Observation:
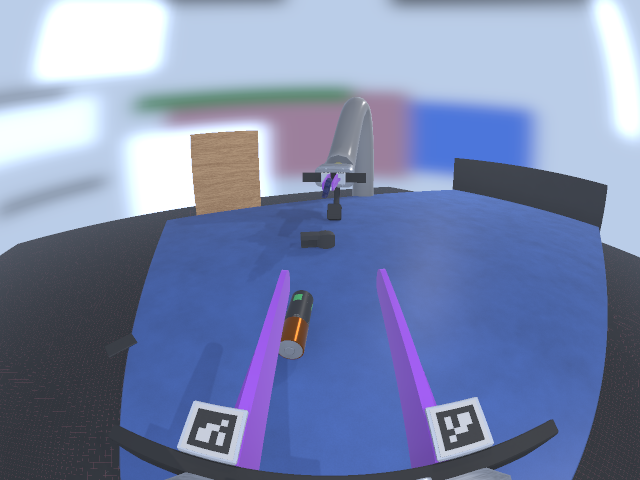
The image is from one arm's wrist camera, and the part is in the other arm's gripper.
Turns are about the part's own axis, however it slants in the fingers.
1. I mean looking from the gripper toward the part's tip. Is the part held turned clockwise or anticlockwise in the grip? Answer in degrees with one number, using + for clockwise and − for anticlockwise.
-15
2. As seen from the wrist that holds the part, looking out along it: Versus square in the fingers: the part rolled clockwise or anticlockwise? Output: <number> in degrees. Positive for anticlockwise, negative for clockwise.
15
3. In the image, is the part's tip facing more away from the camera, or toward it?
toward
